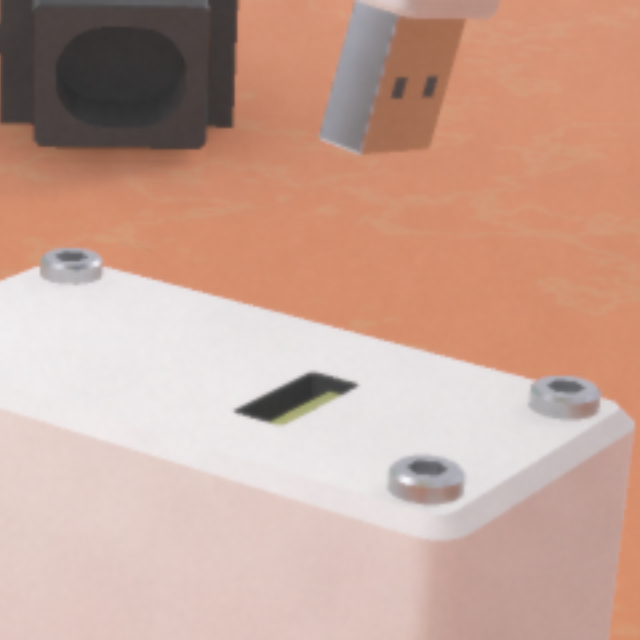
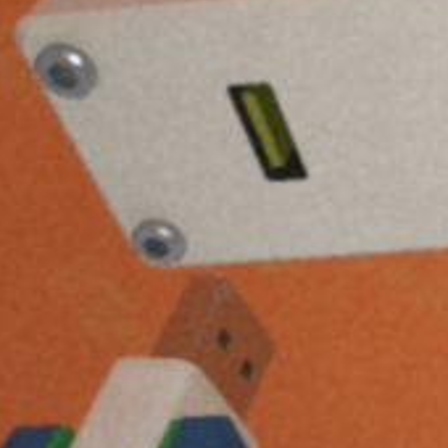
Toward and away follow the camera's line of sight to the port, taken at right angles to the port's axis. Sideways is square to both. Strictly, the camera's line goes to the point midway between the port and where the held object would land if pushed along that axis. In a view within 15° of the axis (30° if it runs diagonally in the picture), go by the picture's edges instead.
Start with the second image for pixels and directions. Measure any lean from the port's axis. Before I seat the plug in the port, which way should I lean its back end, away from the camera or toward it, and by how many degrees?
Toward the camera, by 13 degrees.
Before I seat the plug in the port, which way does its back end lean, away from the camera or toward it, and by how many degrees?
Away from the camera, by 13 degrees.
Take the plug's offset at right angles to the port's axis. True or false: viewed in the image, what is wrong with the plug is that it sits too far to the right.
True
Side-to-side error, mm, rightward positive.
5.3 mm
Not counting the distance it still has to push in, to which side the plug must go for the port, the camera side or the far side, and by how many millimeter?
To the camera side, 7.2 mm.
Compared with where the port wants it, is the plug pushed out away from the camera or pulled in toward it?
Pushed out
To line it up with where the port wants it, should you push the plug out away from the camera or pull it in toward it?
Pull in
